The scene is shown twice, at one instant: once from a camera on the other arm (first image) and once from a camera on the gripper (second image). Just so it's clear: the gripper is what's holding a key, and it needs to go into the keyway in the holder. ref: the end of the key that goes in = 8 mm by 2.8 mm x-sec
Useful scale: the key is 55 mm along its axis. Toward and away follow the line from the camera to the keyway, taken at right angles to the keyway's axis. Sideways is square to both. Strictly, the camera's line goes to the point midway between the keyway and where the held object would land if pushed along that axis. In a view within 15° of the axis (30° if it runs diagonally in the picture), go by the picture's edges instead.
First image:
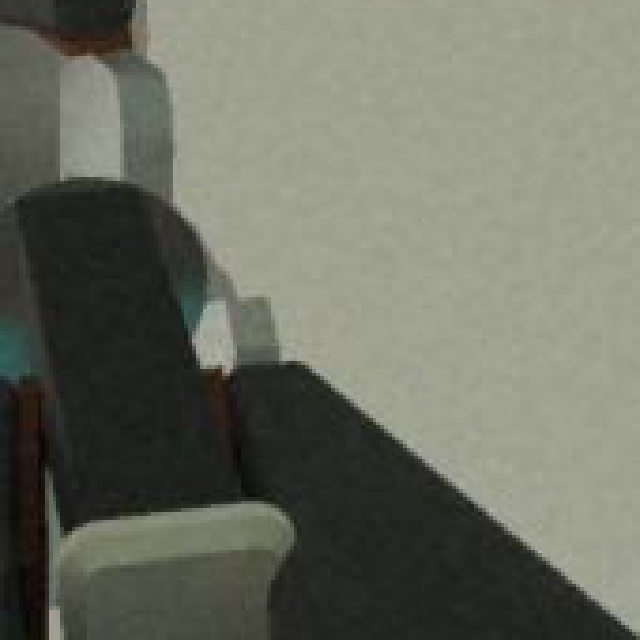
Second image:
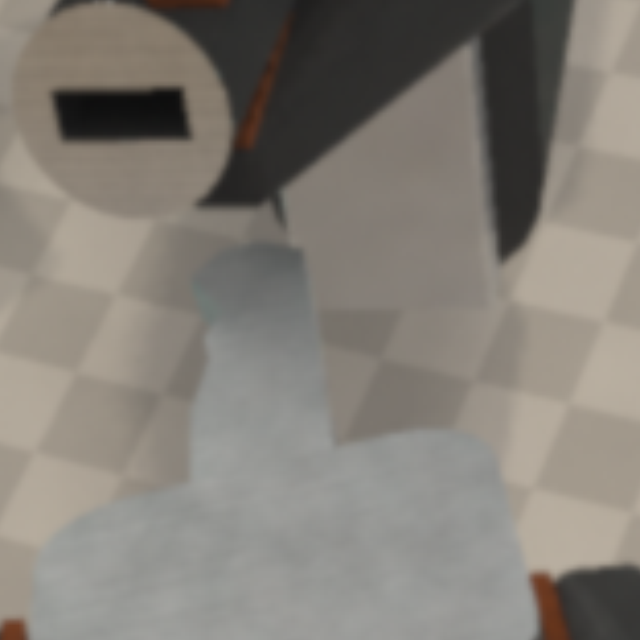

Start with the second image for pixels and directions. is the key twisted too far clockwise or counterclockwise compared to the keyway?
counterclockwise
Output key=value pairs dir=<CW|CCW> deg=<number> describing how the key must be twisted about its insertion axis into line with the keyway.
dir=CW deg=7
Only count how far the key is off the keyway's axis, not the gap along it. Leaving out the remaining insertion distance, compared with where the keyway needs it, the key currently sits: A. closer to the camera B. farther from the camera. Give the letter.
B
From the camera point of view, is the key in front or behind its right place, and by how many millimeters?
Behind, 4.9 mm
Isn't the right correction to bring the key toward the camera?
Yes
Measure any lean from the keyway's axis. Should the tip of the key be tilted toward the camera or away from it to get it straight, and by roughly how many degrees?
Toward the camera, 12°
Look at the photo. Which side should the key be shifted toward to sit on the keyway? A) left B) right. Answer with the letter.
A
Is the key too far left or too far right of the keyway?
right
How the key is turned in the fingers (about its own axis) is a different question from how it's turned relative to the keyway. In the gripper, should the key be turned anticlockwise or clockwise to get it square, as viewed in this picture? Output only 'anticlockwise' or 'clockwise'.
clockwise
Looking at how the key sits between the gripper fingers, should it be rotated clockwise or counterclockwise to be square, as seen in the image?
Clockwise
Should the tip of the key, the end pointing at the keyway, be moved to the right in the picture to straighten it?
Yes
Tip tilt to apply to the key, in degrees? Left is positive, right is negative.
-10°
